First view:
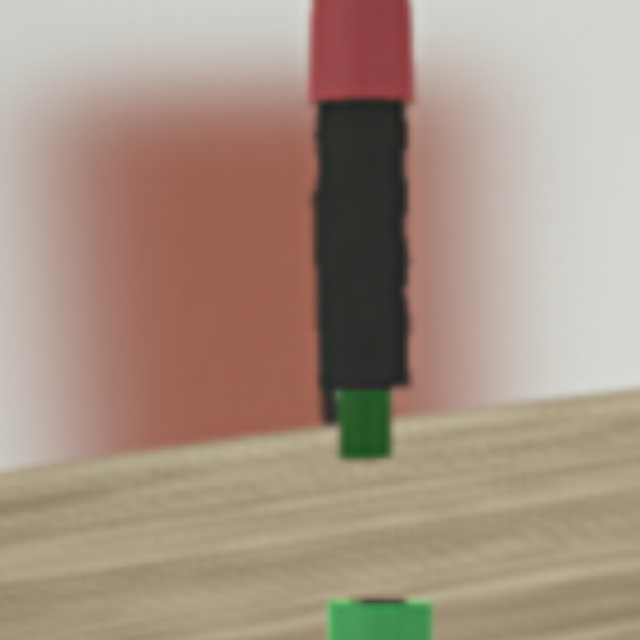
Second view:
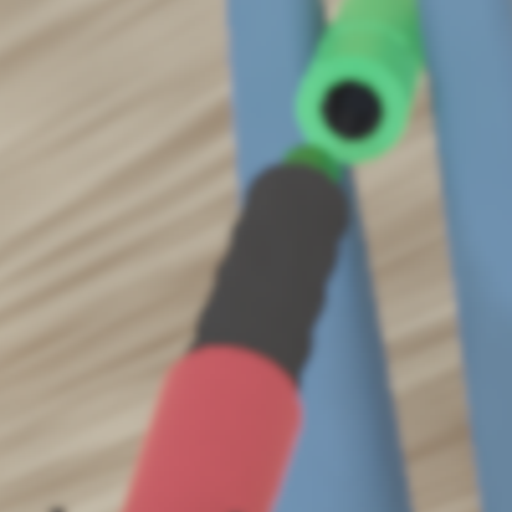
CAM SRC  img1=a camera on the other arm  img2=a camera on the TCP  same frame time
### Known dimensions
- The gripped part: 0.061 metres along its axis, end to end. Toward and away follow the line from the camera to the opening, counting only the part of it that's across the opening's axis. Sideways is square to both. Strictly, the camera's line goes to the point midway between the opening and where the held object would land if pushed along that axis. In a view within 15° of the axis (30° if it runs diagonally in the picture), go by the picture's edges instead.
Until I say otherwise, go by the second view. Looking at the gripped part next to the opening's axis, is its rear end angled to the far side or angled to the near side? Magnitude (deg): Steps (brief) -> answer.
If it were straight, the gripped part would be seen about 24° from end-on
It's seen about 31° from end-on
Its rear end leans 31 - 24 = 7° to the far side, so its tip points to the near side
Answer: 7° to the far side
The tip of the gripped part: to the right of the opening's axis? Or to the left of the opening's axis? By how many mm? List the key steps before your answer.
Tip at (310, 169), opening at (351, 110)
Gap along the axis ≈ 11.1 mm
Pushed straight in, it lands at (334, 110)
Its miss has a component of 16.3 px left
Scale that way ≈ 13.58 px/mm
Offset = 16.3 / 13.58 = 1.2 mm
Answer: 1.2 mm left
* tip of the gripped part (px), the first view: (365, 457)
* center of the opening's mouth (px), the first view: (380, 601)
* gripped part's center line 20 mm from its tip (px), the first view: (361, 199)
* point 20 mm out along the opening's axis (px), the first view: (384, 343)
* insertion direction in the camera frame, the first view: [-0.01, 1.00, 0.01]
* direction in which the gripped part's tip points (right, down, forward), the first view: [0.01, 0.99, 0.13]
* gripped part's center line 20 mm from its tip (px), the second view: (255, 334)
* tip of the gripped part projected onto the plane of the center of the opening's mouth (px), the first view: (363, 600)
